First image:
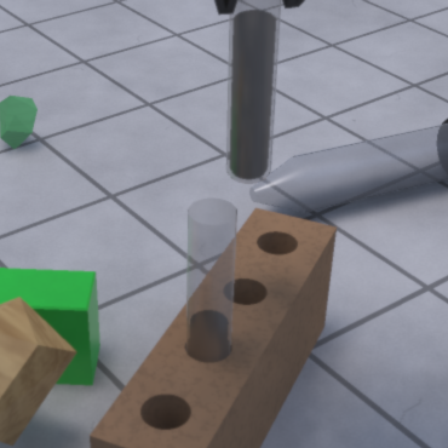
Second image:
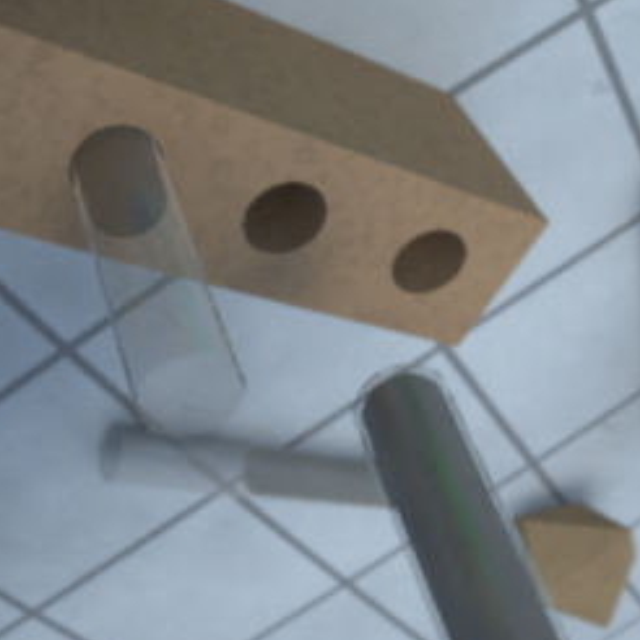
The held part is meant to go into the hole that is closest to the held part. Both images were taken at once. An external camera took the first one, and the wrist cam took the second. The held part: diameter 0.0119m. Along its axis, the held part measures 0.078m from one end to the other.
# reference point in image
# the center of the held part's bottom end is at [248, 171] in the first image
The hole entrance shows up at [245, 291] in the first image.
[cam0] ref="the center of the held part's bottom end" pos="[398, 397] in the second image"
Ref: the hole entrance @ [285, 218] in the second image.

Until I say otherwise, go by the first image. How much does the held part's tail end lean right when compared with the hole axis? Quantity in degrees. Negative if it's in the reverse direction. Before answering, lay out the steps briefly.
Leading end at [248, 171]
30 mm back along its center line: [252, 71]
If it were straight, that would be at [254, 66]
The difference has a component of 1.4 px left
At about 4.09 px/mm, that's 1.4 / 4.09 = 0.3 mm
Its tail end leans asin(0.3 / 30) = 1° that way, so its leading end points right
So: -1
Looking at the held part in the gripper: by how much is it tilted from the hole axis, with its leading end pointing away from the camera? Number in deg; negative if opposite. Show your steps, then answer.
Leading end at [248, 171]
30 mm back along its center line: [252, 71]
If it were straight, that would be at [254, 66]
The difference has a component of 4.7 px closer to the camera
At about 1.74 px/mm, that's 4.7 / 1.74 = 2.7 mm
Its tail end leans asin(2.7 / 30) = 5° that way, so its leading end points farther from the camera
So: 5
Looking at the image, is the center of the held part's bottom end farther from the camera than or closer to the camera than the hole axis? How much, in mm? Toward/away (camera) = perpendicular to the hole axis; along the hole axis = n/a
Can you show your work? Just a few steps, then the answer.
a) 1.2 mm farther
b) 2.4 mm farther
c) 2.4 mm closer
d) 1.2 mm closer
The first image: leading end at [248, 171], hole at [245, 291]
The second image: leading end at [398, 397], hole at [285, 218]
Let g be the gap along the axis, d the offset away from the first image's camera, and s the offset to the right in the first image
s ≈ -1.0 mm
In the first image it looks 31.7 mm out along the axis: 0.8 g + 0.61 d = 31.7
In the second image it looks 2.6 mm across the axis (right is positive): 0.85 d - 0.52 s = 2.6
Solving: g = 37.8 mm, d = 2.4 mm
So: b
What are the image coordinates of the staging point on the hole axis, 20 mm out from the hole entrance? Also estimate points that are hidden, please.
[248, 233]
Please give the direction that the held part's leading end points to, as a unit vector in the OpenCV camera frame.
[0.02, 0.74, 0.68]
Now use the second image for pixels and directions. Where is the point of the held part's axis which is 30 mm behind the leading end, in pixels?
[483, 593]
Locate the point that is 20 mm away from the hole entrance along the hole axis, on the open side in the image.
[329, 309]
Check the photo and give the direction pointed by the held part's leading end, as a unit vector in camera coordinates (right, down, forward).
[-0.39, -0.60, 0.70]
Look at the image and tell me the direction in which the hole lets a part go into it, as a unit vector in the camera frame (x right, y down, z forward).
[-0.46, -0.61, 0.65]
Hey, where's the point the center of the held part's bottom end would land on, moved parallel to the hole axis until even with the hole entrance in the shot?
[302, 212]
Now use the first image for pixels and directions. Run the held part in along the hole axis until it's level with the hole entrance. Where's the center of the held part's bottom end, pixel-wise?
[242, 286]
